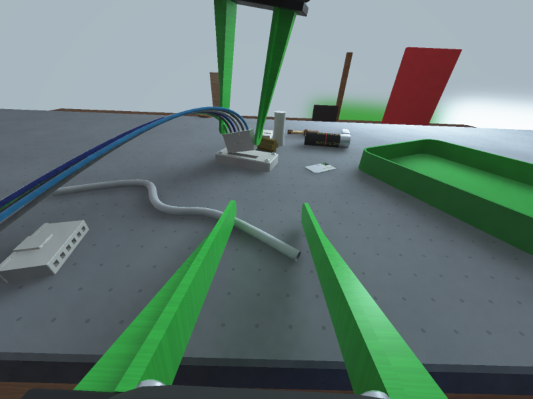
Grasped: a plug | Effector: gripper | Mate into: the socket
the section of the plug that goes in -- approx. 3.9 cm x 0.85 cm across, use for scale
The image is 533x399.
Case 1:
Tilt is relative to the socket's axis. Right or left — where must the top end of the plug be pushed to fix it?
It must be pushed to the right.
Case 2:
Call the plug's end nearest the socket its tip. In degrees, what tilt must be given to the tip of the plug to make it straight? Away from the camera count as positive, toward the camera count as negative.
+8°
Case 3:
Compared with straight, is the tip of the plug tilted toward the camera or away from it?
The tip is tilted 8° toward the camera.
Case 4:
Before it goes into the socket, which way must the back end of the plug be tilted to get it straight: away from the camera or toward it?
The back end must be tilted 8° toward the camera.
